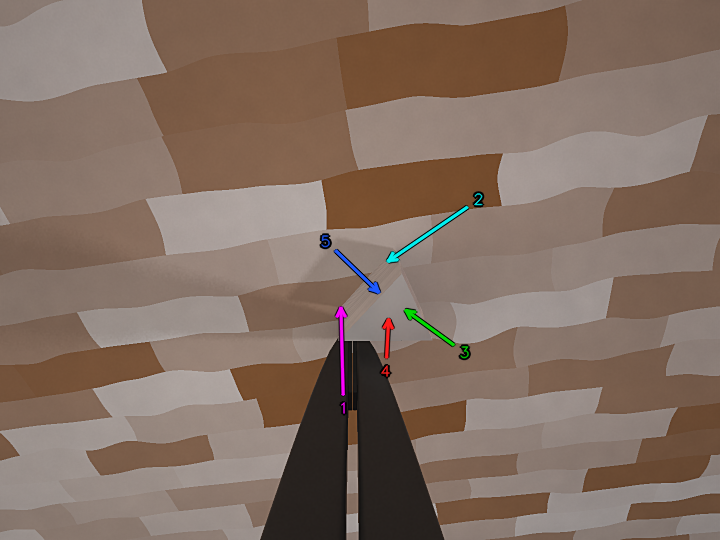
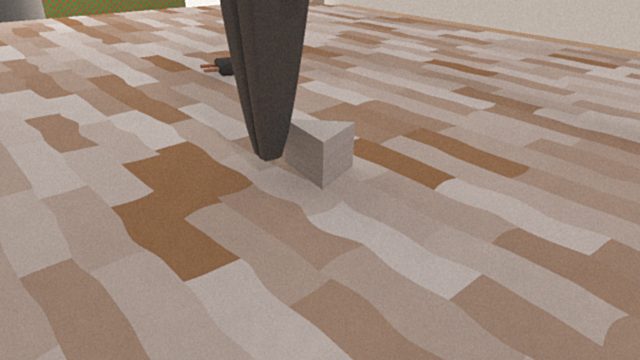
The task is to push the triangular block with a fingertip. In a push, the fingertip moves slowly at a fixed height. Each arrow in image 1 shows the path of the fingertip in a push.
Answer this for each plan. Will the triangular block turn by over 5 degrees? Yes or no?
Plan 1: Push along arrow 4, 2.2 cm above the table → No
